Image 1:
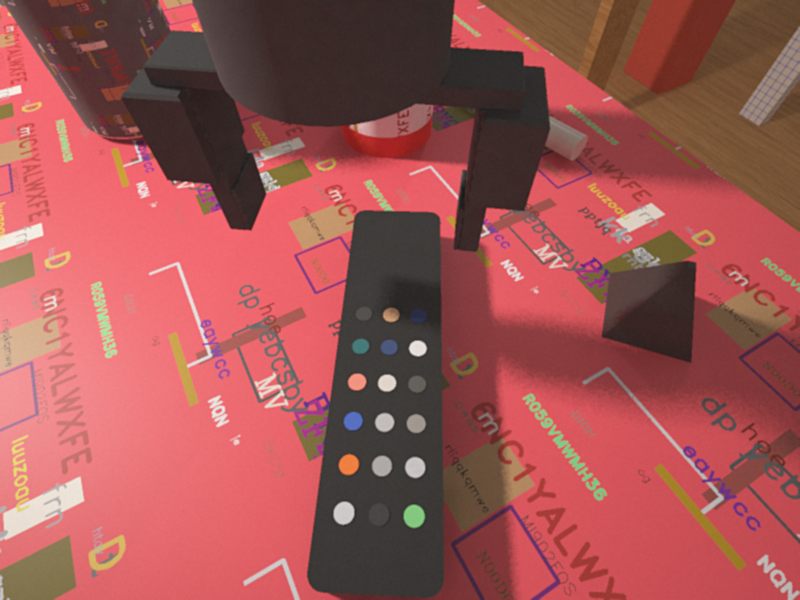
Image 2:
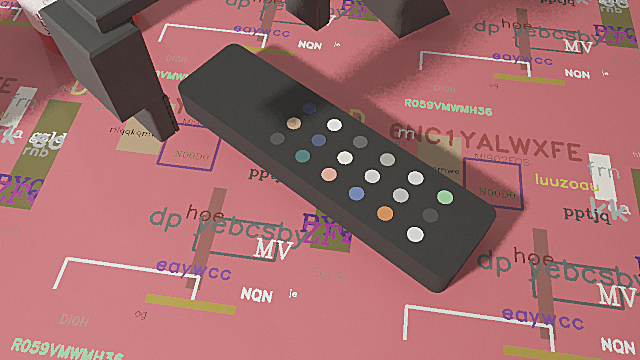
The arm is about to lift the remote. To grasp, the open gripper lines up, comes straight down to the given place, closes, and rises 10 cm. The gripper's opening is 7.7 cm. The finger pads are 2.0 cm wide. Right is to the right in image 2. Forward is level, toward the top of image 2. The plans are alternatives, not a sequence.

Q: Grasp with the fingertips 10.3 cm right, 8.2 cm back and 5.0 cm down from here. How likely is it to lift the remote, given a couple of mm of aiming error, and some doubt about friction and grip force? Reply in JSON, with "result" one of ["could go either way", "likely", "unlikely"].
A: {"result": "unlikely"}

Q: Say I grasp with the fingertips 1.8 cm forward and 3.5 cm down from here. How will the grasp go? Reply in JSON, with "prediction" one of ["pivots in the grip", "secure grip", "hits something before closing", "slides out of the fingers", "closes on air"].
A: {"prediction": "closes on air"}

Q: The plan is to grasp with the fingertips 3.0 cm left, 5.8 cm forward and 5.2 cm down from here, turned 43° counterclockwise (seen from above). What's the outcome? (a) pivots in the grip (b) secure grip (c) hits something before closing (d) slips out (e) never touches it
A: c

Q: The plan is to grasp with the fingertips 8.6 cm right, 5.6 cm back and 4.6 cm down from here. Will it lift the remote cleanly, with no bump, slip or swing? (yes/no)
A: yes

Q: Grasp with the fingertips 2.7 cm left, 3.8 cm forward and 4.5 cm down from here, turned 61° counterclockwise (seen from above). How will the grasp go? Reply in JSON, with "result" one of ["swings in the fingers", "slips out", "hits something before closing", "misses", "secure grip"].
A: {"result": "hits something before closing"}
